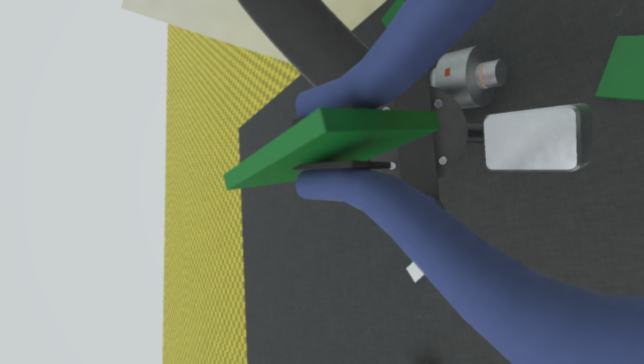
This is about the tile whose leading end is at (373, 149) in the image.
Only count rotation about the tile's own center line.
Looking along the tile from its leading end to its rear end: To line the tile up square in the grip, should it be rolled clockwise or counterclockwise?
counterclockwise
